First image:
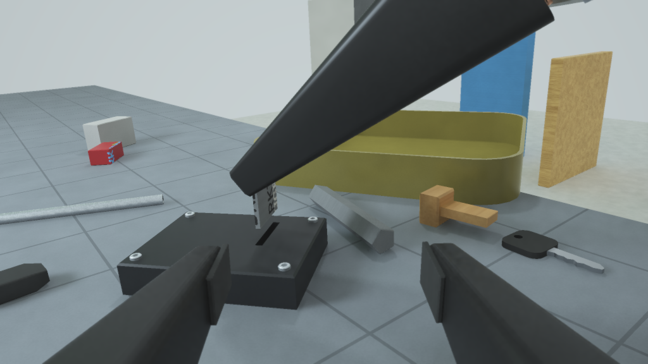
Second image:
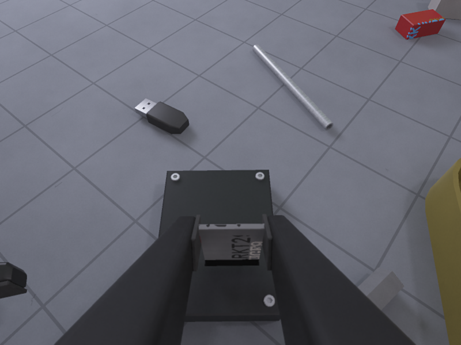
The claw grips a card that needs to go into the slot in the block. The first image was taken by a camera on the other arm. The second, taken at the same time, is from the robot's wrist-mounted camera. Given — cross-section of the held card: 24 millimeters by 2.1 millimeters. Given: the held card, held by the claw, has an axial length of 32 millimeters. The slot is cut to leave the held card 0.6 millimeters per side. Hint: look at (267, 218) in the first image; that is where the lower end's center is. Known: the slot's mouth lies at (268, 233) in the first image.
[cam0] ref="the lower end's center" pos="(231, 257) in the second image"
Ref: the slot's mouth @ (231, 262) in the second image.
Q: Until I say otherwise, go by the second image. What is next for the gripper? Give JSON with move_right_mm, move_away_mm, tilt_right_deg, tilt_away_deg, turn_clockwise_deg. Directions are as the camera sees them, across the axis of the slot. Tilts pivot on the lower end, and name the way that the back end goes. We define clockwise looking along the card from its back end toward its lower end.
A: {"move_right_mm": 0.0, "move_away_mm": 0.3, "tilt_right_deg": 0, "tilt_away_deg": 0, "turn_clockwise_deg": 0}

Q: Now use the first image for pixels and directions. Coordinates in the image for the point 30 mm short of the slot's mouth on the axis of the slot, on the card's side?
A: (262, 170)

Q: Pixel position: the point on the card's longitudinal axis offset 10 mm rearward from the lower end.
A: (265, 197)

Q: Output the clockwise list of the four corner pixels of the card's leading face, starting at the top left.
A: (273, 208), (277, 208), (260, 229), (255, 229)

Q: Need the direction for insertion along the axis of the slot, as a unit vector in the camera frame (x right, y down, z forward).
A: [0.05, 0.95, 0.31]

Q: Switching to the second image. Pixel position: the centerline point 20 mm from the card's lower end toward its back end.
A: (231, 239)

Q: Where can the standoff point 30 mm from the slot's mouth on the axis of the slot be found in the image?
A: (231, 236)

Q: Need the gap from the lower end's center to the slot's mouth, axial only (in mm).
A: 7.4

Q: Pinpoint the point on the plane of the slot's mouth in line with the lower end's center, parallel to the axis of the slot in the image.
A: (231, 262)

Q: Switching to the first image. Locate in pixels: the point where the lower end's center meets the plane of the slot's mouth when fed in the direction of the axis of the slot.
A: (268, 233)
